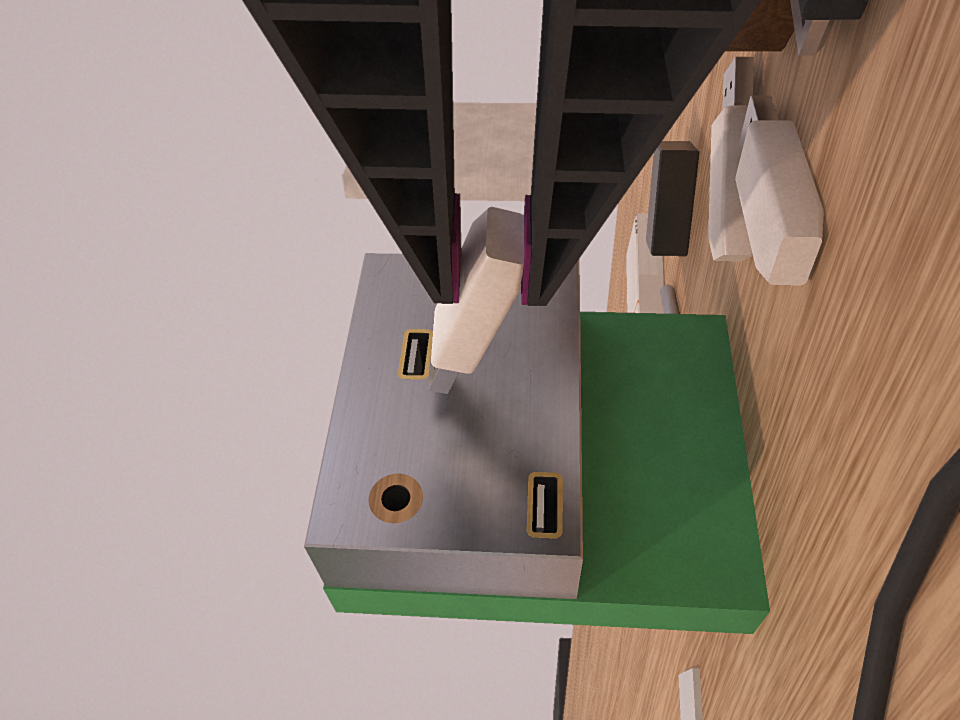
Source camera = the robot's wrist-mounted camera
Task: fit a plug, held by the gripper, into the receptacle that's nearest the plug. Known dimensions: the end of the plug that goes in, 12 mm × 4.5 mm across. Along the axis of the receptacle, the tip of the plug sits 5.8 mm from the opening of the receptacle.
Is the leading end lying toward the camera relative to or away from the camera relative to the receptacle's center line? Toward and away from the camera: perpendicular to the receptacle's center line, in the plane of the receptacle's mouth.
Toward
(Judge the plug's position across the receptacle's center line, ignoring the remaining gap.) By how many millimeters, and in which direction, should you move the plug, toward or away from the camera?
10 mm away from the camera
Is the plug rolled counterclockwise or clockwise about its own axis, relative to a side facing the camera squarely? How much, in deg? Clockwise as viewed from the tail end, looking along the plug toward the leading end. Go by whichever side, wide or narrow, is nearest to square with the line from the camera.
Counterclockwise, 19°
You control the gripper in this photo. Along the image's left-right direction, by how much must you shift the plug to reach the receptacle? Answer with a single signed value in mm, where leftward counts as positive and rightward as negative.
+5 mm
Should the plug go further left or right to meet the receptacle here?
left
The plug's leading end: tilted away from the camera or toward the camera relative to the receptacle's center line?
Away
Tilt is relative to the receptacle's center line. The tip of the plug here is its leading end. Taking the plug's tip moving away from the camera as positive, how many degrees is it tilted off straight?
7°
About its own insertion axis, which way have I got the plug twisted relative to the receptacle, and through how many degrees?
Counterclockwise, through 2 degrees.
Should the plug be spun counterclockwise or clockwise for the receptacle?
Clockwise
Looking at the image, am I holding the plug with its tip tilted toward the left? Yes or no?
Yes
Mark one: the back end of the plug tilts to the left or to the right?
right
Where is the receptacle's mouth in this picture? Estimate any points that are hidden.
[416, 353]
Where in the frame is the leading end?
[439, 369]
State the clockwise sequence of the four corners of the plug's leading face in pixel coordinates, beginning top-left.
[431, 345], [450, 348], [447, 394], [427, 391]
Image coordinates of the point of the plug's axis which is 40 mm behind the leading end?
[494, 258]
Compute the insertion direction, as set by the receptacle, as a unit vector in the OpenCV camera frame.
[0.04, 0.59, 0.80]
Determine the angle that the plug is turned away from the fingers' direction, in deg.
17°
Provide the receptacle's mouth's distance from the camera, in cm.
18.6 cm
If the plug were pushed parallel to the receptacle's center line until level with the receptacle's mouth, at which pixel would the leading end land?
[441, 384]
